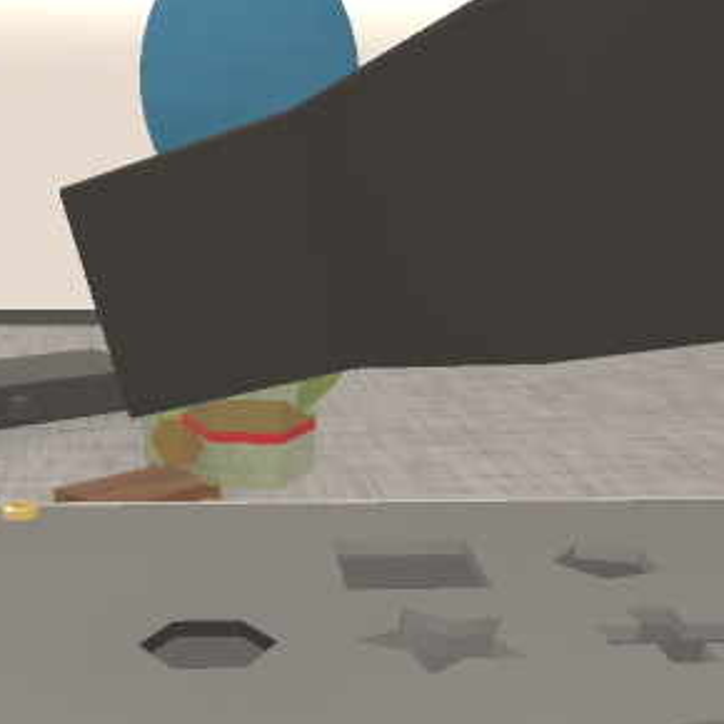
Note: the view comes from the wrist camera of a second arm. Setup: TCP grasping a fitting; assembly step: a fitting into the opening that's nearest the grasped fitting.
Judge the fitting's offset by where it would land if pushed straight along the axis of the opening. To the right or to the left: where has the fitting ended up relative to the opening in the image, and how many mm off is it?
To the right, 5.6 mm

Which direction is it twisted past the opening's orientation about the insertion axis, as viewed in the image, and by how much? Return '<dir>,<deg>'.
clockwise,5.7

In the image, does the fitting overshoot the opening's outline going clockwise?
Yes.

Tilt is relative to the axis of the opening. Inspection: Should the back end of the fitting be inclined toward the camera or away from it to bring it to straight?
The back end should be inclined 2.9° away from the camera.

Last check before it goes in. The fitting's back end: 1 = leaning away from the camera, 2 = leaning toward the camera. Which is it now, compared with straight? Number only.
2

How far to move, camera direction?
3.0 mm away from the camera.

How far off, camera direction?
3.0 mm too close to the camera.

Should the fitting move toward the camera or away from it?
away
